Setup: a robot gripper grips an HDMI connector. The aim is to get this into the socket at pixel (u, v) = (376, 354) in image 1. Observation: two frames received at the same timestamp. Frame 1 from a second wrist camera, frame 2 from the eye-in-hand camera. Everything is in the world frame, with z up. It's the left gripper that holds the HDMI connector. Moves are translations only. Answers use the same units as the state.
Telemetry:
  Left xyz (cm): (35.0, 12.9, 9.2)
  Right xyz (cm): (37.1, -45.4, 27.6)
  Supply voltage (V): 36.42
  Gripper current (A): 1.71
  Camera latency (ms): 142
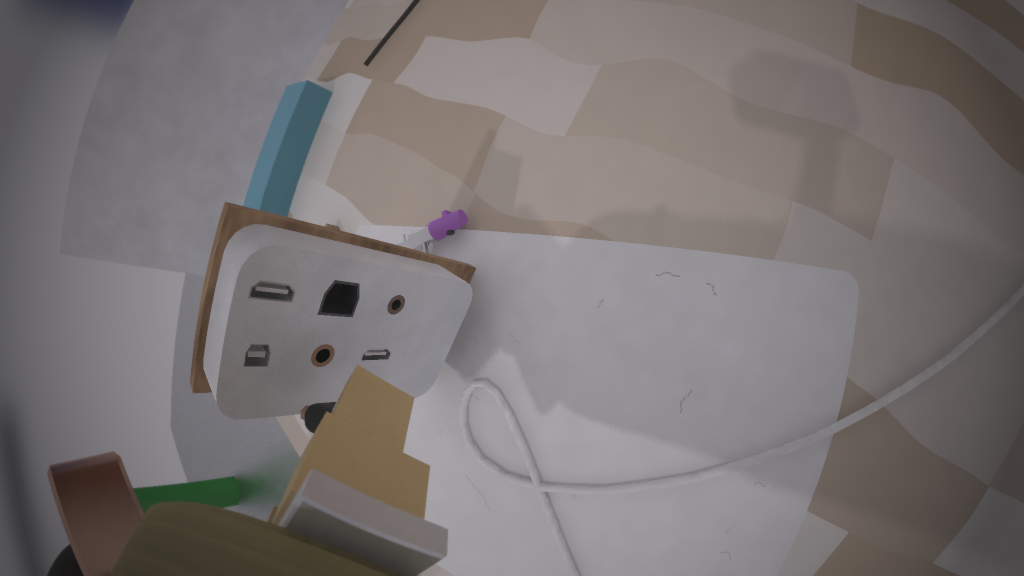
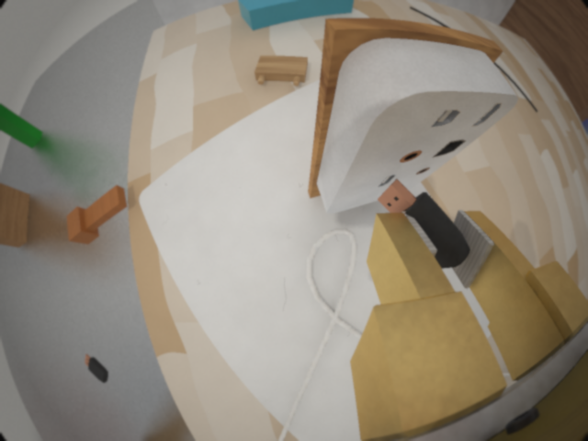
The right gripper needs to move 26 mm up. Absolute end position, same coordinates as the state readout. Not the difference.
(37.1, -45.4, 30.2)
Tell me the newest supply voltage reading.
36.42 V
